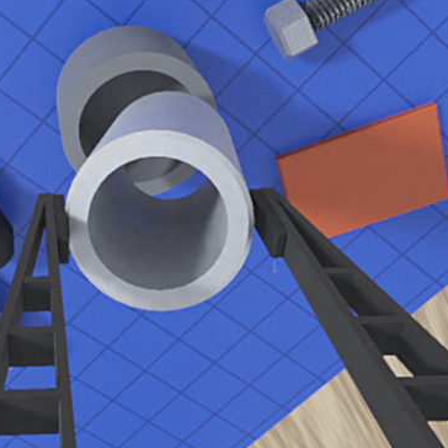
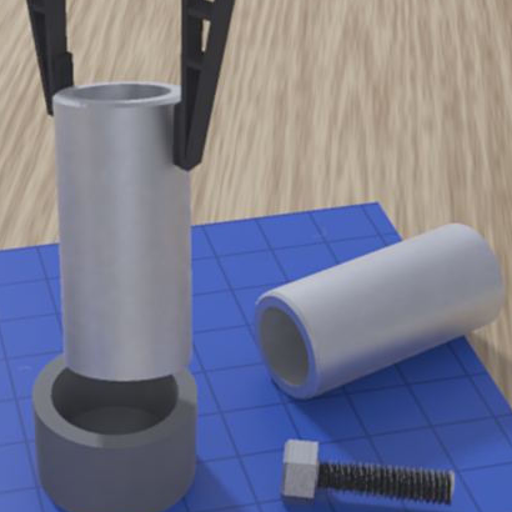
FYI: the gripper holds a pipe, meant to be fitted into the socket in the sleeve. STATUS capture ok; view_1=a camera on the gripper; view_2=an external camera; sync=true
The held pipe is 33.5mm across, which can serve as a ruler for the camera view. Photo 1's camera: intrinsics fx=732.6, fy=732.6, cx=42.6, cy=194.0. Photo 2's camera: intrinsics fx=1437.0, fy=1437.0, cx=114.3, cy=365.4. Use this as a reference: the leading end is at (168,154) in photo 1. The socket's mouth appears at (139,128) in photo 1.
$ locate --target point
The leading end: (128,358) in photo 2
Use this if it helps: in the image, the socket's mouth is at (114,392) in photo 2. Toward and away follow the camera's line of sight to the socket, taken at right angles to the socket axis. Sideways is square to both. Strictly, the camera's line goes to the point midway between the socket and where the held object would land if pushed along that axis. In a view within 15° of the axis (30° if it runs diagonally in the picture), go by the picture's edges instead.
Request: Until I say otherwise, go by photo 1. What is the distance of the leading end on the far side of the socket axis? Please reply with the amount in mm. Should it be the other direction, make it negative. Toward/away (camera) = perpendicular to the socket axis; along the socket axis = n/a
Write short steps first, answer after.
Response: Photo 1: leading end at (168,154), socket at (139,128)
Photo 2: leading end at (128,358), socket at (114,392)
Let g be the gap along the axis, d the offset away from photo 1's camera, and s the offset to the right in photo 1
s ≈ 4.7 mm
In photo 1 it looks 9.2 mm out along the axis: 0.42 g + 0.91 d - 0.02 s = 9.2
In photo 2 it looks 8.9 mm out along the axis: 0.76 g - 0.62 d - 0.18 s = 8.9
Solving: g = 15.4 mm, d = 3.1 mm
So: 3.1

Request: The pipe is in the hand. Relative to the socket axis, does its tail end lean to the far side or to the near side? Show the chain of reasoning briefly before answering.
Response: Leading end at (168,154)
50 mm back along its center line: (160,198)
If it were straight, that would be at (212,255)
The difference has a component of 64.3 px to the near side
At about 4.13 px/mm, that's 64.3 / 4.13 = 15.6 mm
Its tail end leans asin(15.6 / 50) = 18° that way, so its leading end points to the far side
So: Near side

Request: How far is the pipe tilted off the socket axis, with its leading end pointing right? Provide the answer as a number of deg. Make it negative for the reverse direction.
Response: 6

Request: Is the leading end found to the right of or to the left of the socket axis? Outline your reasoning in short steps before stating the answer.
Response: Leading end at (168,154), socket at (139,128)
Gap along the axis ≈ 15.4 mm
Pushed straight in, it lands at (158,131)
Its miss has a component of 16.7 px right
Scale that way ≈ 3.55 px/mm
Offset = 16.7 / 3.55 = 4.7 mm
So: Right
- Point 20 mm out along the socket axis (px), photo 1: (150,158)
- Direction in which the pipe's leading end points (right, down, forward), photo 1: [0.19, -0.23, 0.95]
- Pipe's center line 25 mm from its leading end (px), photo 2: (125,265)
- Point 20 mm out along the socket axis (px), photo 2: (113,333)
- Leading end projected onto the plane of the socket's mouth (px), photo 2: (128,402)

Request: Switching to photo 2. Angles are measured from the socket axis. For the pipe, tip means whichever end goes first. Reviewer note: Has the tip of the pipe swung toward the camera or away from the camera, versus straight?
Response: The tip has swung 19° toward the camera.

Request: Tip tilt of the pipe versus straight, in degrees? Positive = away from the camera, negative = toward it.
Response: -19°
